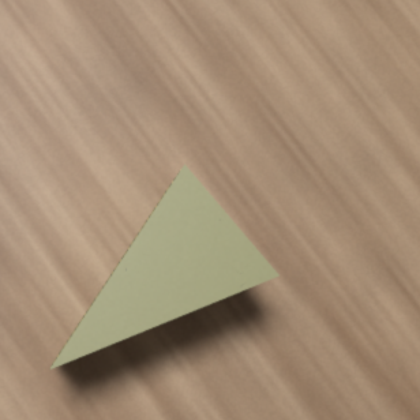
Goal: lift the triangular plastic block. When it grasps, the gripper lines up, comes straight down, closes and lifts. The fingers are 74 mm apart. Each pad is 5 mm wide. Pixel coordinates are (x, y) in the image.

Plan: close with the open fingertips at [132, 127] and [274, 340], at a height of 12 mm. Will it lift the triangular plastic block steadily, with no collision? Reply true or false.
true
